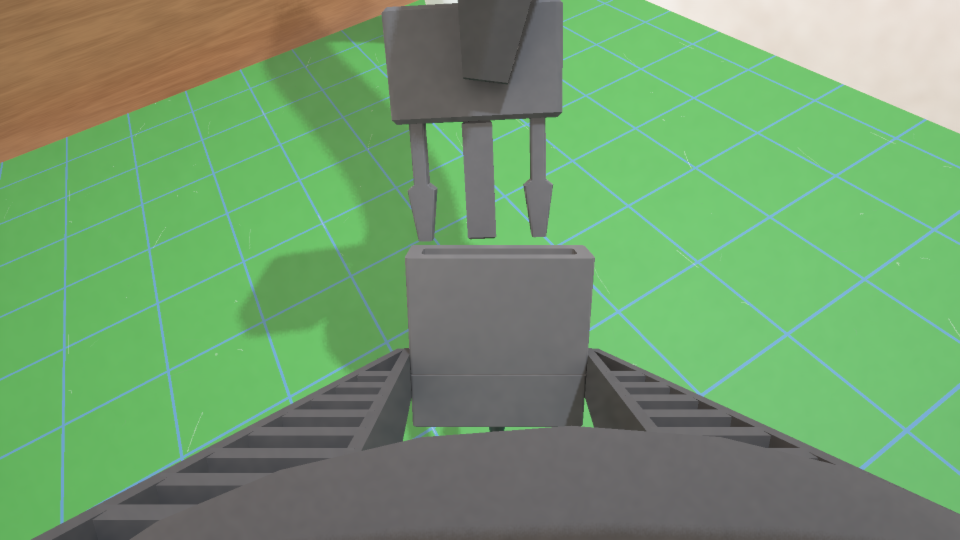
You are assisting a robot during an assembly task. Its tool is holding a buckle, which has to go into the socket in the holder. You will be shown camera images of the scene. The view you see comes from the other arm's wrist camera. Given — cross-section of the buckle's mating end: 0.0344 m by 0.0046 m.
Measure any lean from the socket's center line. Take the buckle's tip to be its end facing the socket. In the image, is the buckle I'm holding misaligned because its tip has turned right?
Yes
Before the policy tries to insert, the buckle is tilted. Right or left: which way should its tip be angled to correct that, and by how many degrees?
Left, 2.6 degrees
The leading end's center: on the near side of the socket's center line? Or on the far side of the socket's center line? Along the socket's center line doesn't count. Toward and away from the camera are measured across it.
far side
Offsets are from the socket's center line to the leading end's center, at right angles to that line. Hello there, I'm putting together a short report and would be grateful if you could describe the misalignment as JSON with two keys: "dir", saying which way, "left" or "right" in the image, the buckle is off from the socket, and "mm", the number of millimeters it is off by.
{"dir": "left", "mm": 4.0}
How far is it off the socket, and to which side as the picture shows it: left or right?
4.0 mm to the left
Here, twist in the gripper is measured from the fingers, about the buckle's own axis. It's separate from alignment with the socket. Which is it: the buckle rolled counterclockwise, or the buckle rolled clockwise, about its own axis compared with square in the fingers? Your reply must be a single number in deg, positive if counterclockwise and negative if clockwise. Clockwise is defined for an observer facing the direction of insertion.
0.0
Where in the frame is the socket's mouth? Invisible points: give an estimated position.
(499, 251)
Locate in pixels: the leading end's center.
(482, 237)
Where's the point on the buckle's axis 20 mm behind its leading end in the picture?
(478, 153)
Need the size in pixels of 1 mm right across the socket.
4.3
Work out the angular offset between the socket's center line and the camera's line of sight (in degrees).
75.4
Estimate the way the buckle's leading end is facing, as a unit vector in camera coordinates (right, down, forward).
[0.05, 0.96, 0.29]
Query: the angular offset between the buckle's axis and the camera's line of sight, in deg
77.1
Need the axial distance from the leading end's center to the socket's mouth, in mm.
1.5
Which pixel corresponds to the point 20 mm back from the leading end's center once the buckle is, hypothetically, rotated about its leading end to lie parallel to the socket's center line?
(482, 153)
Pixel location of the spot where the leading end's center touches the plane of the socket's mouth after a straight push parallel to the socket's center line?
(482, 243)
